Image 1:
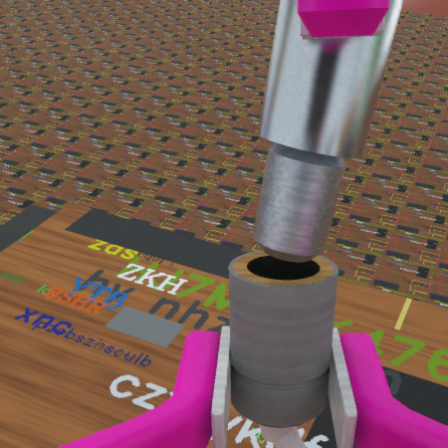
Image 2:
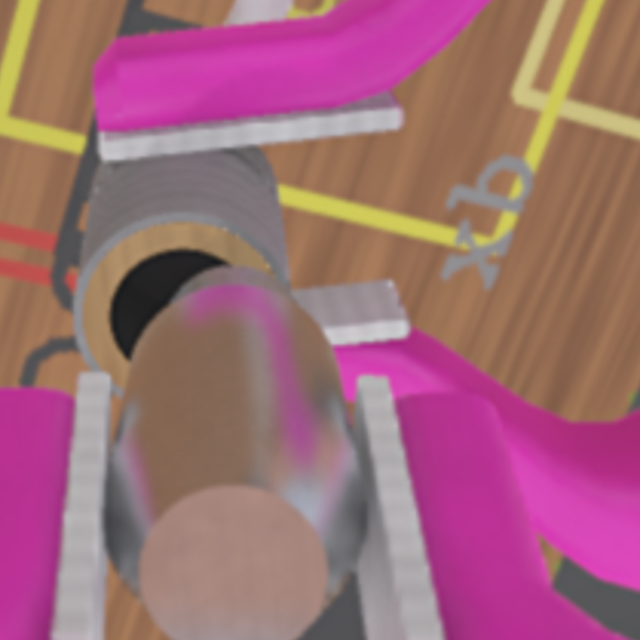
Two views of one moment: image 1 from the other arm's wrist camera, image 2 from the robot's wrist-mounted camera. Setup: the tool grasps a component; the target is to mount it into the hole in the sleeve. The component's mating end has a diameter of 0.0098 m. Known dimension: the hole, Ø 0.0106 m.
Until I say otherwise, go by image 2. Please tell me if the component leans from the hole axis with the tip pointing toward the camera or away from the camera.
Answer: Away
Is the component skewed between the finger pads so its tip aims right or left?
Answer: Right
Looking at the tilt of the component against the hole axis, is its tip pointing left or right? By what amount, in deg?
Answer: 1 degree right
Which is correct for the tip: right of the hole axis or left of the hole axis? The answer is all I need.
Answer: Right
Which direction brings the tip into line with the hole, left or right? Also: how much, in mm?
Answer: 4 mm left
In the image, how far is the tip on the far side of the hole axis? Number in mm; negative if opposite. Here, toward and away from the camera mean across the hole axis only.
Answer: 0
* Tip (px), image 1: (286, 252)
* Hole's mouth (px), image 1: (283, 266)
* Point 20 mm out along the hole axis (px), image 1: (288, 115)
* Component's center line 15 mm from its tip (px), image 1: (311, 135)
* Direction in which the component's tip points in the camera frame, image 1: [-0.19, 0.86, 0.48]
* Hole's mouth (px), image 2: (183, 317)
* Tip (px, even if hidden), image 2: (233, 330)
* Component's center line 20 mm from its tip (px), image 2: (233, 420)
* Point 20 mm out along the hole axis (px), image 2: (181, 453)
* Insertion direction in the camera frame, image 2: [0.02, -0.49, 0.87]
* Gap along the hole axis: 3 mm
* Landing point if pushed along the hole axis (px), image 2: (232, 311)
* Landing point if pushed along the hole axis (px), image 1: (285, 275)
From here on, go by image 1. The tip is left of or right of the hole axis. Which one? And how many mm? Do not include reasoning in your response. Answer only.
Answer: 0 mm
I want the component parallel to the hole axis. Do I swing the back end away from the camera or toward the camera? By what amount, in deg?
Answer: 1 degree toward
